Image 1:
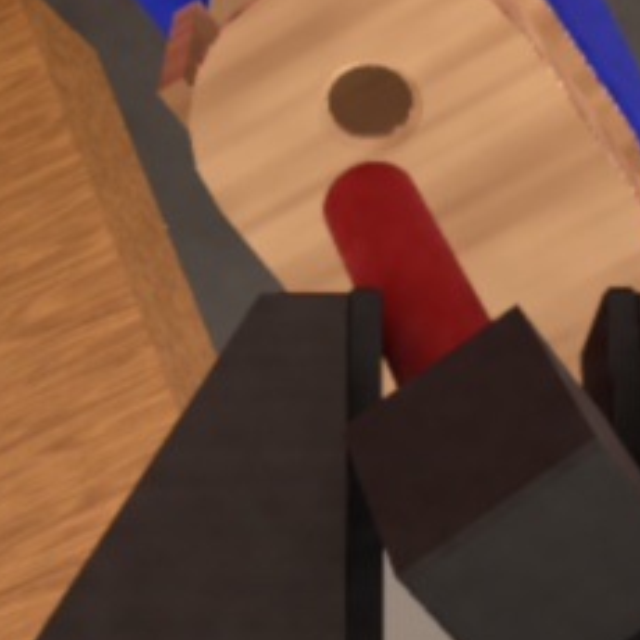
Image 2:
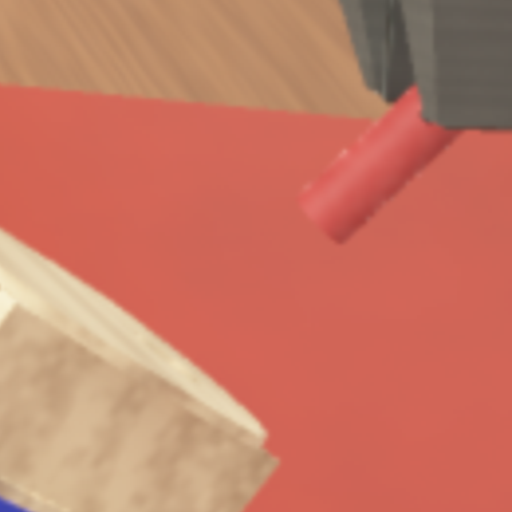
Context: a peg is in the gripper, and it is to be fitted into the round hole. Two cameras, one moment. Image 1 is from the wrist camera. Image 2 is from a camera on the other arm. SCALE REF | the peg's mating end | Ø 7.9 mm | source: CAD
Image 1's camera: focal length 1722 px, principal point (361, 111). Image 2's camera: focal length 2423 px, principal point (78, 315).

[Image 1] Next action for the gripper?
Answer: Tilt the peg's rear end 12.5° to the left and 5.5° away from the viewer, pivoting on its tip. Shift the peg 4.5 mm away from the viewer. Then guide it straight in.
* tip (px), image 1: (370, 205)
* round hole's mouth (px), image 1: (370, 106)
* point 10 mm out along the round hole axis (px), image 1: (370, 161)
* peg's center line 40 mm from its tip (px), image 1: (517, 501)
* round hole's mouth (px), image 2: (167, 358)
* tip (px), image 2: (320, 220)
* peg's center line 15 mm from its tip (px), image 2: (412, 134)
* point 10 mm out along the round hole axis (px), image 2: (218, 292)
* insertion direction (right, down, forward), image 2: [-0.61, 0.79, 0.09]
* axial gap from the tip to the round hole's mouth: 24.1 mm
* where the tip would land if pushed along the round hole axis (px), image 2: (196, 379)
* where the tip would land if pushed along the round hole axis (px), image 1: (369, 64)

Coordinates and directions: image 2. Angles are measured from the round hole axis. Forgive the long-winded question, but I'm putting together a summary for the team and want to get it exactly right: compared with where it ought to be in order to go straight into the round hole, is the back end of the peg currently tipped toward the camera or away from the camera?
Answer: Toward

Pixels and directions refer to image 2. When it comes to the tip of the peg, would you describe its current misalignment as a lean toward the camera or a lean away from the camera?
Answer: Away

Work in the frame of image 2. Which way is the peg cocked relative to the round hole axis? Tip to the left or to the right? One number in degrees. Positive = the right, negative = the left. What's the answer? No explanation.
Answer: -8.9

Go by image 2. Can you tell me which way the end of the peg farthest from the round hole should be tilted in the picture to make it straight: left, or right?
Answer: Left

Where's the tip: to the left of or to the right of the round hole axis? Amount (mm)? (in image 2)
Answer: right, 4.3 mm

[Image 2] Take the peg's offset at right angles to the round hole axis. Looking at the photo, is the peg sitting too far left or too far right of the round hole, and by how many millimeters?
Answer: Too far right, 4.3 mm
